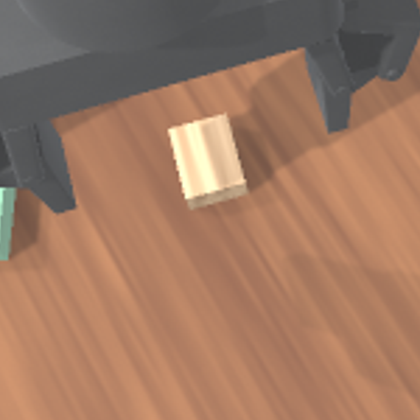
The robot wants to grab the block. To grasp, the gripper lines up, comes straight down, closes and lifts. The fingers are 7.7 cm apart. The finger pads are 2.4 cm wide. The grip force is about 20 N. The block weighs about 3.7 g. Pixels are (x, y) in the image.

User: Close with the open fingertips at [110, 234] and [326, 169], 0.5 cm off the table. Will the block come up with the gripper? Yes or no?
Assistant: Yes
